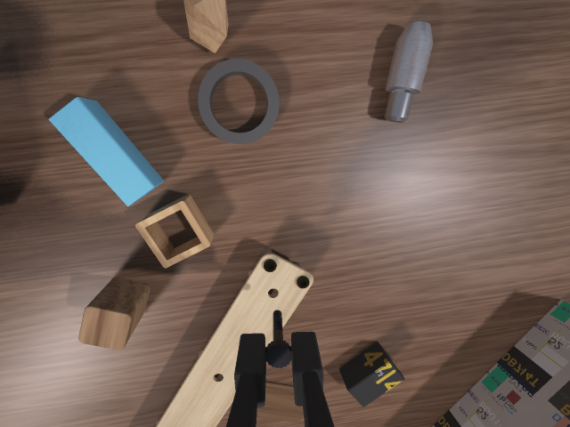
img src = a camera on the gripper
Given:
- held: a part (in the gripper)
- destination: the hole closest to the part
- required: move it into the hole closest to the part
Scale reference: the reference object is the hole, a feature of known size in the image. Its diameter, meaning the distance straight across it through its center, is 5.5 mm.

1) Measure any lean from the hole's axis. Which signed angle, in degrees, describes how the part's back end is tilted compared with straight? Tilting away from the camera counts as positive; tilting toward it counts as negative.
-5°
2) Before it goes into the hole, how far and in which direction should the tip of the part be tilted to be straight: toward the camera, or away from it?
5° toward the camera
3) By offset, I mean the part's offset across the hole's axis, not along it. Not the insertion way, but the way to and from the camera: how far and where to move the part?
1.6 mm farther from the camera
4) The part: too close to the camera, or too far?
Too close
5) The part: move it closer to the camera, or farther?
Farther
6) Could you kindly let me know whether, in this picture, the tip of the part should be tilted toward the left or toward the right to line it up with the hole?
The tip should be tilted toward the left.
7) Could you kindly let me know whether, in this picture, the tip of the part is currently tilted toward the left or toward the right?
The tip is tilted toward the right.
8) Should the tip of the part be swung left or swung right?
It should be swung left.
